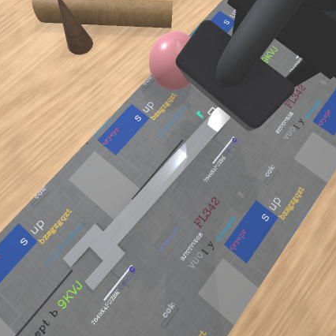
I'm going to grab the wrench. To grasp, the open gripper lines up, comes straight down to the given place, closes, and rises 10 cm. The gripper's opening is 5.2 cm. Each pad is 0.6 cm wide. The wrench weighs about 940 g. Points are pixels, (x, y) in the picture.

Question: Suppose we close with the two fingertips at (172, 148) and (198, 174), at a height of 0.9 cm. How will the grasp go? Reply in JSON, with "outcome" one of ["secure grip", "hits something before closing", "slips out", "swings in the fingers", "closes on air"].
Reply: {"outcome": "swings in the fingers"}
